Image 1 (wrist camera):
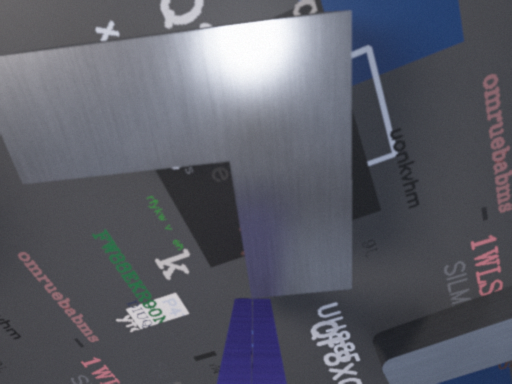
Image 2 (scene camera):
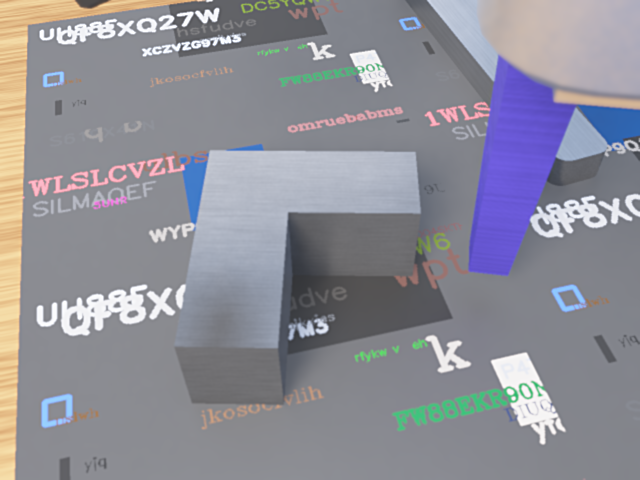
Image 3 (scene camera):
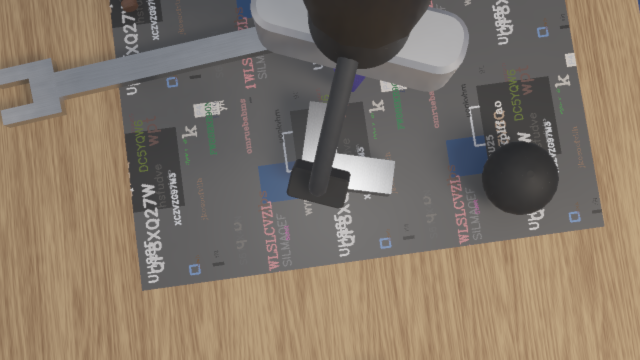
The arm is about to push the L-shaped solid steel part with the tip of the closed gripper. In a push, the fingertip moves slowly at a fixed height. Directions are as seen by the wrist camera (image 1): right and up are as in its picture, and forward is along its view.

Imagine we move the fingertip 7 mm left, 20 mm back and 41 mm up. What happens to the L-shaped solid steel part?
It slides along with almost no turn.
